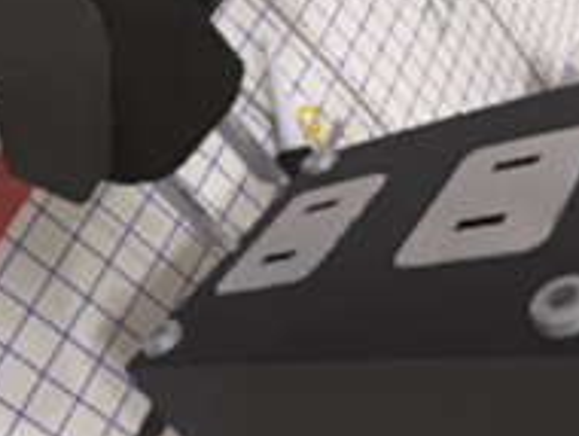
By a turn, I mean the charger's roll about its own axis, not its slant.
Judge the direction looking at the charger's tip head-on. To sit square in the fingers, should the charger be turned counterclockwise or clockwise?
Clockwise
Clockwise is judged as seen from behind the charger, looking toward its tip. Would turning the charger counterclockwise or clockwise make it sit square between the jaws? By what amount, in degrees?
15 degrees counterclockwise
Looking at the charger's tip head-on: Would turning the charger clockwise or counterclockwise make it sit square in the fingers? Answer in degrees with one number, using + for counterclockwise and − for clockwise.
-15
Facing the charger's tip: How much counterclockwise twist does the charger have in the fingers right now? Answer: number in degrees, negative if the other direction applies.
15
